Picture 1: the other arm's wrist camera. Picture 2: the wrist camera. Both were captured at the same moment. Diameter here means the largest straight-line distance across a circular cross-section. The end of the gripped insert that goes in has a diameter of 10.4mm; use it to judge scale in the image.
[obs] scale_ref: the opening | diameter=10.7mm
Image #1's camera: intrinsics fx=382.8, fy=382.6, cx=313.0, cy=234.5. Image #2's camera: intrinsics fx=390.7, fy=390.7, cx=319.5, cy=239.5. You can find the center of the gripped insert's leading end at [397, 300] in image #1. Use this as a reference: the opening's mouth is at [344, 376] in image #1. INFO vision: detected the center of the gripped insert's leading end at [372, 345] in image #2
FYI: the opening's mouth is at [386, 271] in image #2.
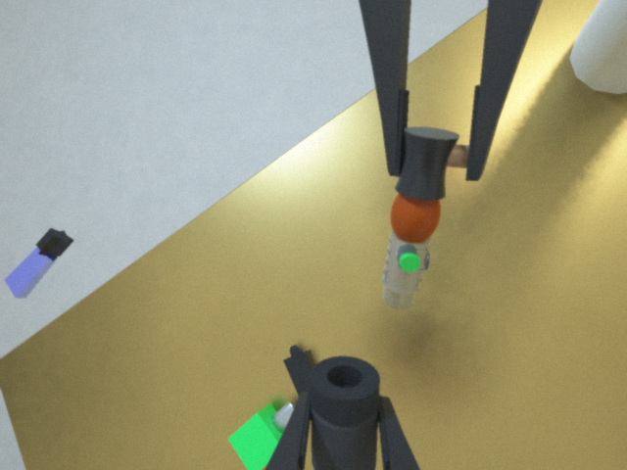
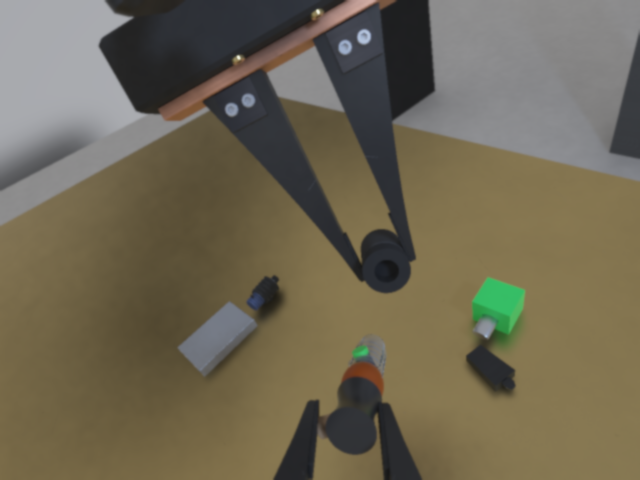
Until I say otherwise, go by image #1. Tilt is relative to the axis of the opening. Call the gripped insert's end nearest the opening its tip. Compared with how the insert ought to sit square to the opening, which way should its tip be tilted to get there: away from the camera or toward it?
Toward it
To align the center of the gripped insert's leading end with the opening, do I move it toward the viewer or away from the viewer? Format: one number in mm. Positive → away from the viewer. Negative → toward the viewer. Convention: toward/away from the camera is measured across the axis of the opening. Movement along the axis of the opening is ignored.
-23.6
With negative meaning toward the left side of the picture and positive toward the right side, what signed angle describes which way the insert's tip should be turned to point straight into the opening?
+6°
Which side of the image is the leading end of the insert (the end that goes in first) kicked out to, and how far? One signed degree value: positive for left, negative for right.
6°
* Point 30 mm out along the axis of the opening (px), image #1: [346, 283]
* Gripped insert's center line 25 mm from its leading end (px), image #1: [410, 235]
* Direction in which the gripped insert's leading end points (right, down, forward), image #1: [-0.06, 0.88, 0.46]
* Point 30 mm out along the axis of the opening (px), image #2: [394, 302]
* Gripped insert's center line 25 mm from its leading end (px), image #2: [365, 374]
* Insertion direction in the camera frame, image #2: [0.07, -0.30, 0.95]
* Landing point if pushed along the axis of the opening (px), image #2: [370, 327]
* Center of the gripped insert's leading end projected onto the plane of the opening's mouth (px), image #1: [395, 338]
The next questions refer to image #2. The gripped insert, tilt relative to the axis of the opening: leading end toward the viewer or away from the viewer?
Away
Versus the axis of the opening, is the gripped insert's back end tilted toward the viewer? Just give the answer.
Yes
